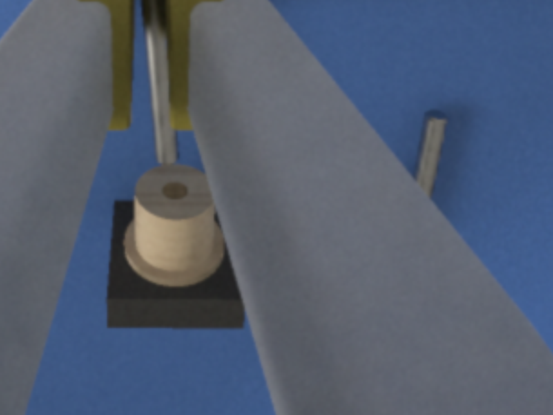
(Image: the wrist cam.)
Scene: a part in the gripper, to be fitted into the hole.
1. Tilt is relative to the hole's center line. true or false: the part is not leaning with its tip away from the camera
true
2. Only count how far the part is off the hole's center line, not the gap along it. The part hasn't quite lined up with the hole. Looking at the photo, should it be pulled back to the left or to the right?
It should be pulled back to the right.
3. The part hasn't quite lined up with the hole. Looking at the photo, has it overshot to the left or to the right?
It has overshot to the left.
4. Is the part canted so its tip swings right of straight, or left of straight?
Right
